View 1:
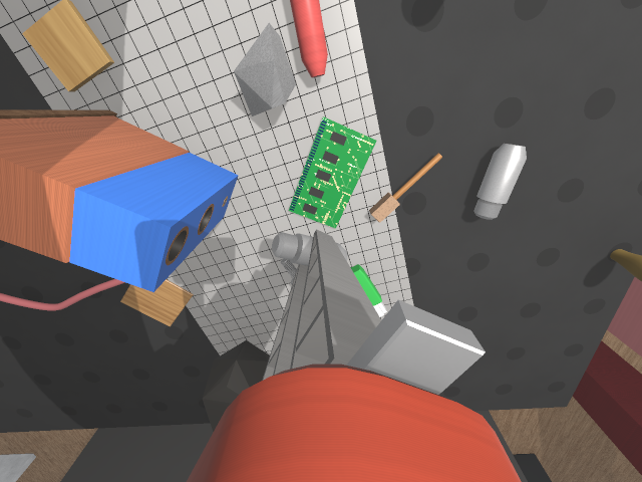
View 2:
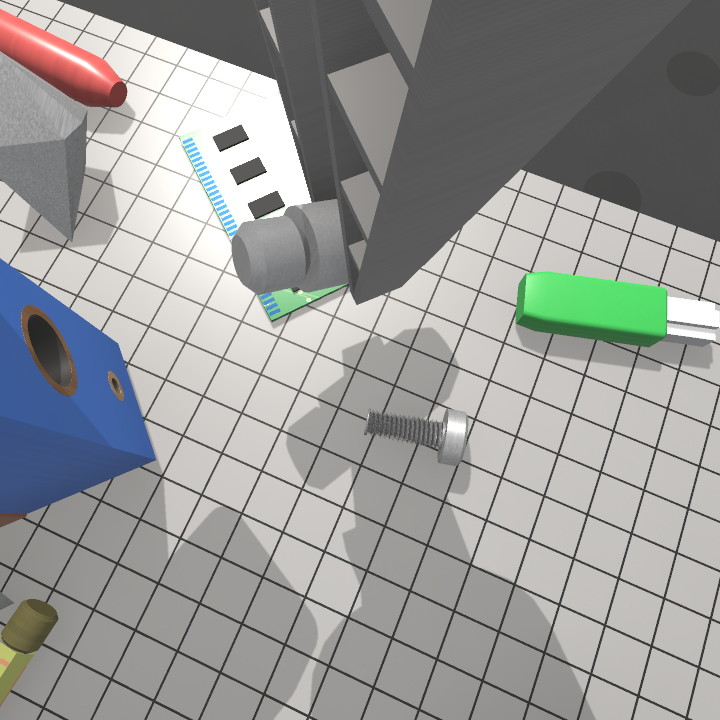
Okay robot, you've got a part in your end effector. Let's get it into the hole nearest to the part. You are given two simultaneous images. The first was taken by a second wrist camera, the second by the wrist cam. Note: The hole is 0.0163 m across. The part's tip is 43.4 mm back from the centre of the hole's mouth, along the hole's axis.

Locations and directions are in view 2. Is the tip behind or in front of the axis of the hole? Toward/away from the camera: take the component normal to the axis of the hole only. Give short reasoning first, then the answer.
View 2: tip at (241, 260), hole at (50, 350)
View 1: tip at (275, 243), hole at (205, 219)
Let g be the gap along the axis, d the offset away from view 2's camera, and s the offset downward in view 2
s ≈ -3.1 mm
In view 2 it looks 41.3 mm out along the axis: 0.94 g + 0.33 d = 41.3
In view 1 it looks -2.8 mm across the axis (down is positive): -0.83 d + 0.56 s = -2.8
Solving: g = 43.5 mm, d = 1.3 mm
=> Behind
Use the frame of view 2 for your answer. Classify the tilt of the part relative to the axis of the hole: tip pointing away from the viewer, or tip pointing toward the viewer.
Toward
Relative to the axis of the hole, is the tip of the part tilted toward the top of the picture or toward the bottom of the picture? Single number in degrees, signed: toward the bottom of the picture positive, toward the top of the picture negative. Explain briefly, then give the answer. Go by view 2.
Tip at (241, 260)
20 mm back along its center line: (322, 245)
If it were straight, that would be at (326, 228)
The difference has a component of 14.9 px toward the bottom of the picture
At about 4.5 px/mm, that's 14.9 / 4.5 = 3.3 mm
Its tail end leans asin(3.3 / 20) = 9° that way, so its tip points toward the top of the picture
=> -9
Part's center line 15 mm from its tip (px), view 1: (296, 248)
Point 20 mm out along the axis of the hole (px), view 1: (237, 232)
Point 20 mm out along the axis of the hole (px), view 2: (142, 314)
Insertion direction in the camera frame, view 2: [-0.92, 0.38, -0.11]
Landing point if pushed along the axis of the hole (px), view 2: (45, 336)
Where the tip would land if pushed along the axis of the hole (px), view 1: (207, 214)
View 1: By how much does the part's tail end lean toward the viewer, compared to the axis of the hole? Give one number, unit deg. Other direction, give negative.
-19
